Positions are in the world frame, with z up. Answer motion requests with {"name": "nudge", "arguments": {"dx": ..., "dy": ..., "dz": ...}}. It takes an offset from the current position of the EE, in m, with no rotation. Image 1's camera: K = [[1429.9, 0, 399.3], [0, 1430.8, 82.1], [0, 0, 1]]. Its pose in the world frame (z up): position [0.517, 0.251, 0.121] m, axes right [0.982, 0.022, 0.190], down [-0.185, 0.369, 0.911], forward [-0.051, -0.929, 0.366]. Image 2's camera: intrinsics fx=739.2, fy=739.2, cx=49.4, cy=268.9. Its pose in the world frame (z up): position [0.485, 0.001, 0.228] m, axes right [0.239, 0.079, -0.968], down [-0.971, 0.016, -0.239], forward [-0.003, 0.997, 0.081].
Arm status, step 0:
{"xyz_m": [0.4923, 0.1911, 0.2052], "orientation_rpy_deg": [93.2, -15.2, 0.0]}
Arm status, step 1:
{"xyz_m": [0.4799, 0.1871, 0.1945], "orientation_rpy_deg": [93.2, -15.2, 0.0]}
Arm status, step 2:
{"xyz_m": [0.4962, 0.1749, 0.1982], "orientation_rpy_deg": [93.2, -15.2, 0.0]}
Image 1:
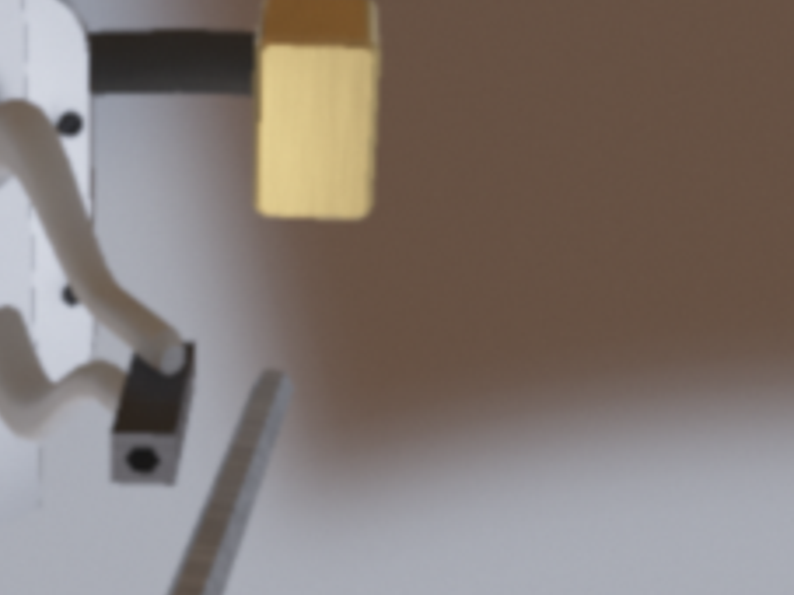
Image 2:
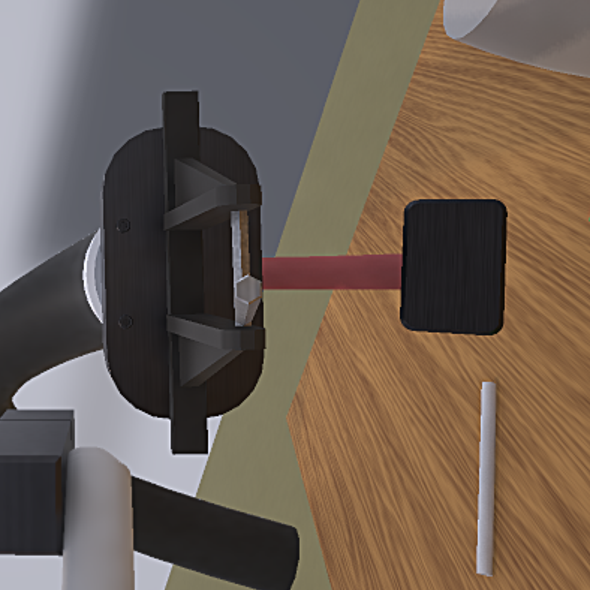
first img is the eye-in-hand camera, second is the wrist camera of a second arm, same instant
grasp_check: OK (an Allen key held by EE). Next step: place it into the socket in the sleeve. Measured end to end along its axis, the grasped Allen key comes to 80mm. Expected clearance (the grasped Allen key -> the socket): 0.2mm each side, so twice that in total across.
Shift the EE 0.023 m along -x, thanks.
{"name": "nudge", "arguments": {"dx": -0.0230, "dy": 0.0000, "dz": 0.0000}}
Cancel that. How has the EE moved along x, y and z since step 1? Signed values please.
[0.0163, -0.0122, 0.0037]
